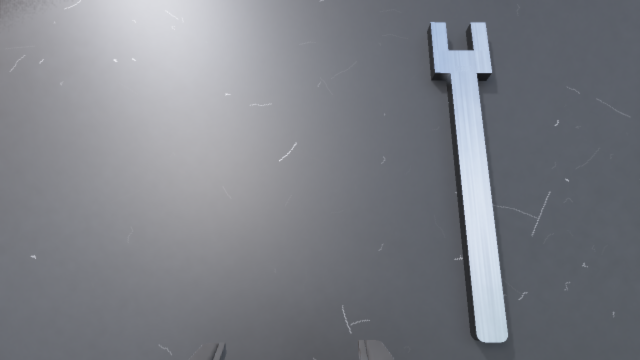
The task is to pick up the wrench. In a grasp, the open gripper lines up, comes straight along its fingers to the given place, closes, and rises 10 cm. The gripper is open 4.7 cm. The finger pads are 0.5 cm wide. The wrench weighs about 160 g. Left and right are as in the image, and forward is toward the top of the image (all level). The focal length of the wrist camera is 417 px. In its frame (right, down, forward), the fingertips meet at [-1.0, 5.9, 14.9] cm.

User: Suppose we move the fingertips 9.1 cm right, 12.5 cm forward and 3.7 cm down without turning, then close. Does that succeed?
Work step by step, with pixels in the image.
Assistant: Open fingertips: [428, 87] and [516, 86]
Their height above the table: 0.6 cm
Way in: clear.
The fingers overlap it by 0.3 cm from their tips.
Width at the pads: 1.3 cm
Once gripped, the pads press on it head-on.
Weight: about 160 g
Center of mass: [469, 151]
The pads can hold that.
Answer: Yes

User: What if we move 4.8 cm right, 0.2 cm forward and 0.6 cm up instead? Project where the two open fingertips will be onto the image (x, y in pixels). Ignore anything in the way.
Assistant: [363, 341] and [499, 339]

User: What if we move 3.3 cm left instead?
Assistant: [135, 347] and [266, 345]

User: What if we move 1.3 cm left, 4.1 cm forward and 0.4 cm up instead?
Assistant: [196, 232] and [321, 229]

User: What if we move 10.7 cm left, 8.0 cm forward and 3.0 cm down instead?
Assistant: [28, 163] and [126, 162]
